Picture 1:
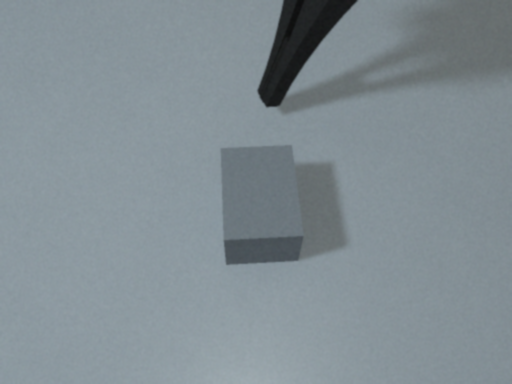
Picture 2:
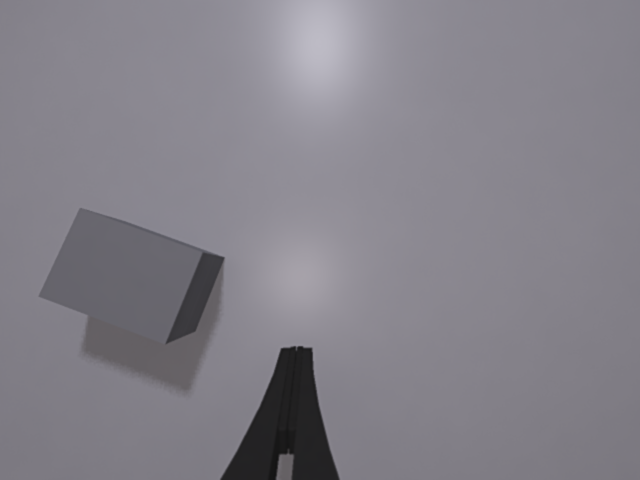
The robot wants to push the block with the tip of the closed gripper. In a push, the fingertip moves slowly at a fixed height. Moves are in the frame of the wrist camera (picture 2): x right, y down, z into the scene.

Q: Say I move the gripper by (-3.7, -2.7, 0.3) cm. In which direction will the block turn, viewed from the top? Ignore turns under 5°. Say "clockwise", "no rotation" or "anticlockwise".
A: anticlockwise
